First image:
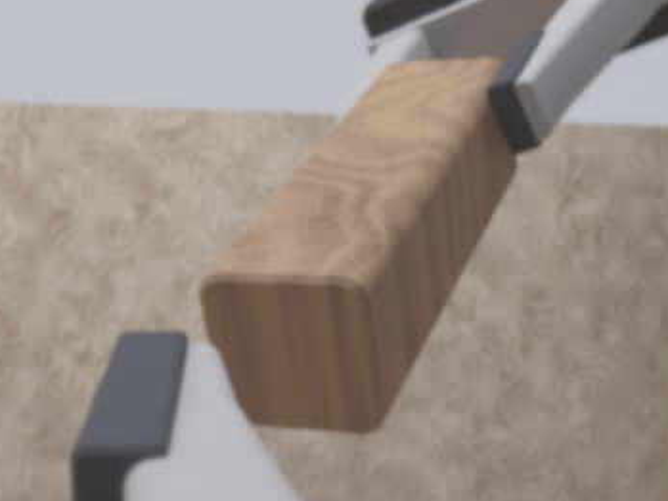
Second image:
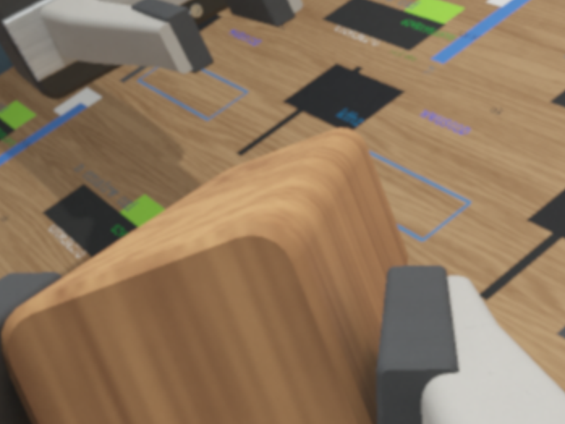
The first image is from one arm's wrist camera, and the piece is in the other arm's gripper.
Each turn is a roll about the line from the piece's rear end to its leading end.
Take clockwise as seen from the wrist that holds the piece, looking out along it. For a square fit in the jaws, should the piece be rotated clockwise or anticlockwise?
Clockwise

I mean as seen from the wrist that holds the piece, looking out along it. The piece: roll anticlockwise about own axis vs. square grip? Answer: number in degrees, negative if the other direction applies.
19

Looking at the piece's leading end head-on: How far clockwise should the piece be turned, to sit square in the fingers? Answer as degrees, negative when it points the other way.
-19

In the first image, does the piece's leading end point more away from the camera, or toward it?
Toward
